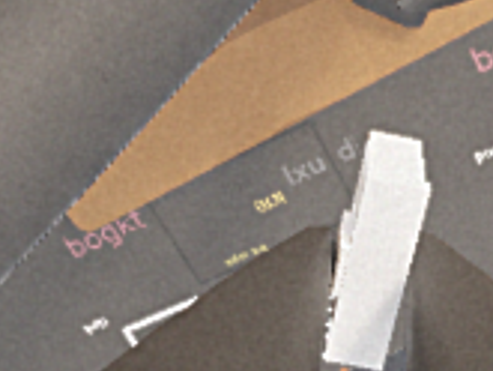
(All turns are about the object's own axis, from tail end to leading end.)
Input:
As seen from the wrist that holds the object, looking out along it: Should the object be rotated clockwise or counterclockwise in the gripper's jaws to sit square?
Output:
Counterclockwise
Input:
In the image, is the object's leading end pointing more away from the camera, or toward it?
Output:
Away
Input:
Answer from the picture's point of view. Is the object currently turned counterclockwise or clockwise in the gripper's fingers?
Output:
Clockwise
